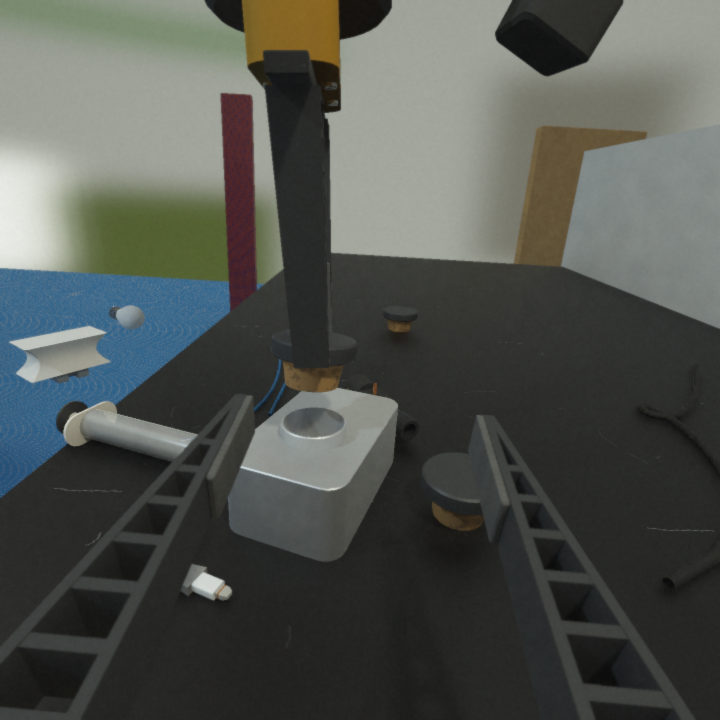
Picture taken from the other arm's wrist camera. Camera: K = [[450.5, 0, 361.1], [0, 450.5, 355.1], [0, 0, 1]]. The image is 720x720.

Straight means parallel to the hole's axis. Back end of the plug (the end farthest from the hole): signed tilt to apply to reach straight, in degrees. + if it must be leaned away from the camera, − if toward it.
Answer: -6.1°
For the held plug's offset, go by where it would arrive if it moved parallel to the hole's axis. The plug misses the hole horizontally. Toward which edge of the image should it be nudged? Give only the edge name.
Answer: right
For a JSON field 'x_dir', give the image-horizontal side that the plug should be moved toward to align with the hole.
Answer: right
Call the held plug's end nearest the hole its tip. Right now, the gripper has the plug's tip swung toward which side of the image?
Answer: Left
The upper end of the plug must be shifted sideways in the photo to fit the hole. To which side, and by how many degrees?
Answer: Left, 3.4°
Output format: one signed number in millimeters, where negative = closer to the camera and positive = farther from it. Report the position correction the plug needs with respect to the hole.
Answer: -7.0
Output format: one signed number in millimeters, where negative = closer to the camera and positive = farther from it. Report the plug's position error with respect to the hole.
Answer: 7.0
